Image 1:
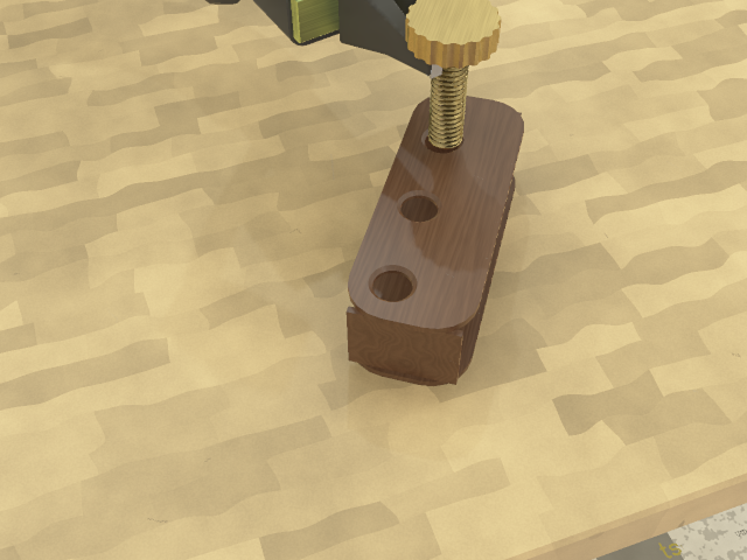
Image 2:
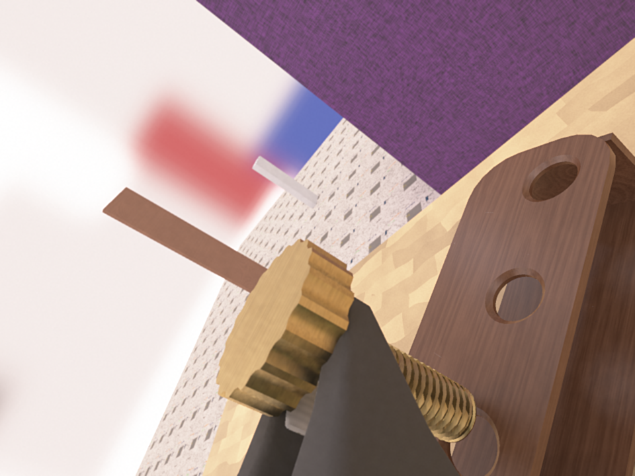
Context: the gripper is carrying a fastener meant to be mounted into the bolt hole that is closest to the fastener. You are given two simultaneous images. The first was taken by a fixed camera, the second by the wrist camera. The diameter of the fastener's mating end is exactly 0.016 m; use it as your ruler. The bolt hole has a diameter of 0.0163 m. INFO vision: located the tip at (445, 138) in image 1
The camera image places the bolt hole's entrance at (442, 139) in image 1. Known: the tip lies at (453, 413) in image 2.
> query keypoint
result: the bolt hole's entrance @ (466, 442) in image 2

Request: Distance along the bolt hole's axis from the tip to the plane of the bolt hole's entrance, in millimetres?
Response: 5 mm
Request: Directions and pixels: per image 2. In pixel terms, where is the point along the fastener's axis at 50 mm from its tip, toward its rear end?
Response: (310, 336)
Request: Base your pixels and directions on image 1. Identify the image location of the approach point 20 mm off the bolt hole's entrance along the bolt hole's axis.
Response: (445, 105)
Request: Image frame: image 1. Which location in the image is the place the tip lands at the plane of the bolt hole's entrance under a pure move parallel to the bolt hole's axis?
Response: (444, 147)
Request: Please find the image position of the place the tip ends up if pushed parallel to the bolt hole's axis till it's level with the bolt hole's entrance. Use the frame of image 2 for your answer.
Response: (466, 419)
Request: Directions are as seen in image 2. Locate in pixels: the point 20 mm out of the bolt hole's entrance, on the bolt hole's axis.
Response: (414, 416)
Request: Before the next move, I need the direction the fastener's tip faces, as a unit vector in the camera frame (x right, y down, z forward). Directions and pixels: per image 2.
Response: [0.80, 0.52, 0.30]
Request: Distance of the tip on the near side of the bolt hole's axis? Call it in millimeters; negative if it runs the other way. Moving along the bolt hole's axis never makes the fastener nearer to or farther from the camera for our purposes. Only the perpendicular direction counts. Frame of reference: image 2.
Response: -2
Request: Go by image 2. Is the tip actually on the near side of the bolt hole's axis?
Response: no
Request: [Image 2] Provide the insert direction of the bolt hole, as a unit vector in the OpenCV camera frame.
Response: [0.80, 0.52, 0.30]
